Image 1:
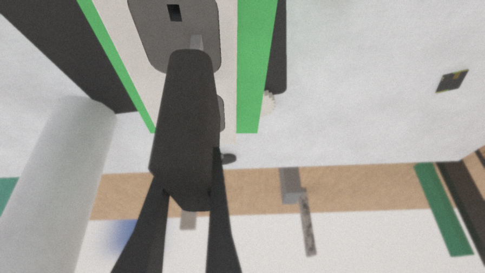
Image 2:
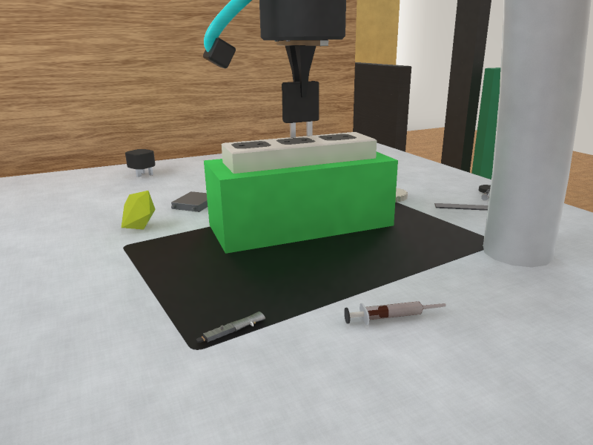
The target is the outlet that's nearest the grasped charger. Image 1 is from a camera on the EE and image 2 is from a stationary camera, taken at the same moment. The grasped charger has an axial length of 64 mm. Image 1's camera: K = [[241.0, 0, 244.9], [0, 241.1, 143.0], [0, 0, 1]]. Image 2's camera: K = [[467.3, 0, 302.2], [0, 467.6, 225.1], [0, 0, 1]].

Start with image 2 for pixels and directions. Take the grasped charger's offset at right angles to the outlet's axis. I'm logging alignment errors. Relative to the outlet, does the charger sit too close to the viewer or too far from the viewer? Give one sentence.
It sits too far from the viewer.
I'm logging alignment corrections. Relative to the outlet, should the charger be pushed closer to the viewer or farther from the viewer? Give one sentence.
It should be pushed closer to the viewer.
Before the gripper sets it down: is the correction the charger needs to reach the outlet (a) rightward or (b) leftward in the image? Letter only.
b
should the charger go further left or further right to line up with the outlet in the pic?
further left
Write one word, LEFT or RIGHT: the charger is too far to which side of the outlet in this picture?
RIGHT
